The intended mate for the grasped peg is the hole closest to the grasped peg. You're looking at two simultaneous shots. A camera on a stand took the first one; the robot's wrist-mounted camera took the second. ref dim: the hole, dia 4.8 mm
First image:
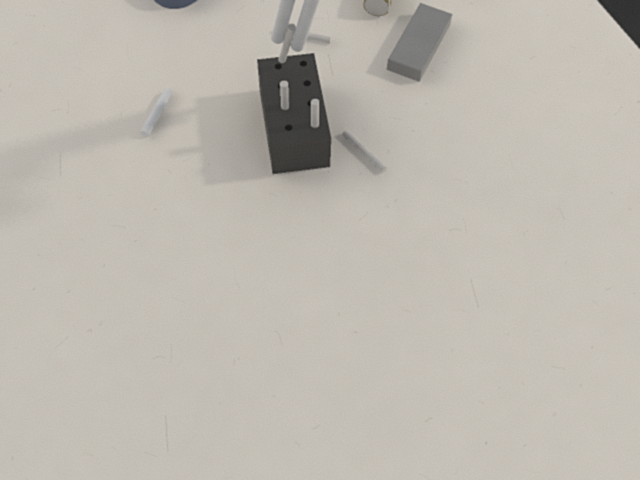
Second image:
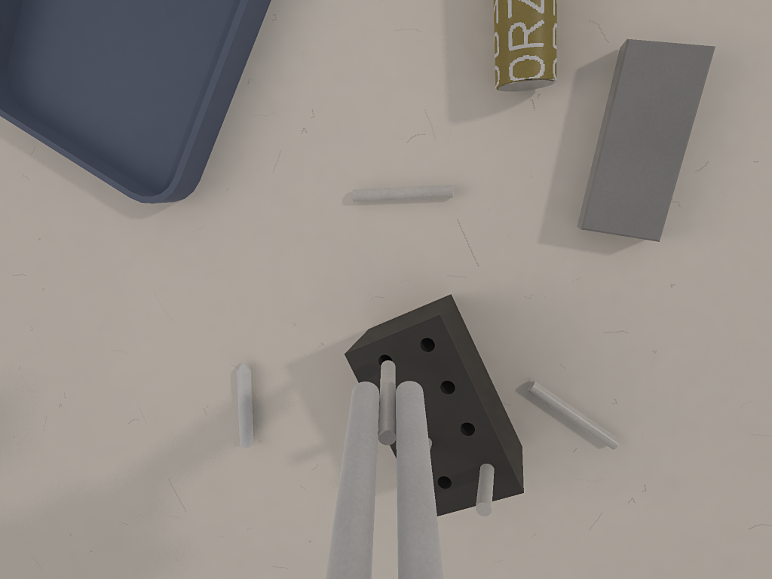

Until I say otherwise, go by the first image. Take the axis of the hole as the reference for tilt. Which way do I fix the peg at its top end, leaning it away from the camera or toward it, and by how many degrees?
Away from the camera, 12°
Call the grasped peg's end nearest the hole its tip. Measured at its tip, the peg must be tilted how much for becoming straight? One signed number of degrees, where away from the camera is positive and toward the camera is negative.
-12°
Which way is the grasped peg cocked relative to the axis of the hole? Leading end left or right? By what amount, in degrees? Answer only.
left, 10°
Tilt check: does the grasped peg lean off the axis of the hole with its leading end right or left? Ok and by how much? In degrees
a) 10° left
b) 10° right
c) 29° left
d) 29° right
a
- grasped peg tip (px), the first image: (282, 59)
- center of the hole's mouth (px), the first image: (278, 66)
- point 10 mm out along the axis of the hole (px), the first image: (277, 55)
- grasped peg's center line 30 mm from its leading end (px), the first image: (290, 32)
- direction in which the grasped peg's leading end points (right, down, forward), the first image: [-0.19, 0.30, 0.94]
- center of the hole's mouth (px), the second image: (385, 361)
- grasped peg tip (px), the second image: (388, 366)
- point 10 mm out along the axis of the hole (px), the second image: (377, 372)
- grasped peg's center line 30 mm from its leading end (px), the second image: (387, 422)
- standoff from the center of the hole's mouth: 6.3 mm
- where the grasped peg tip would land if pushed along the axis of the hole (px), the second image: (392, 360)
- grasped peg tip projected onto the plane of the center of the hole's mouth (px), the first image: (282, 66)
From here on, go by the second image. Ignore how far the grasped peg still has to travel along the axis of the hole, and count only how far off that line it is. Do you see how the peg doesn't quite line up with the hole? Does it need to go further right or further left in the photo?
It needs to go further left.
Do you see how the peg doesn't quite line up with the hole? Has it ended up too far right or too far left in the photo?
It's ended up too far right.
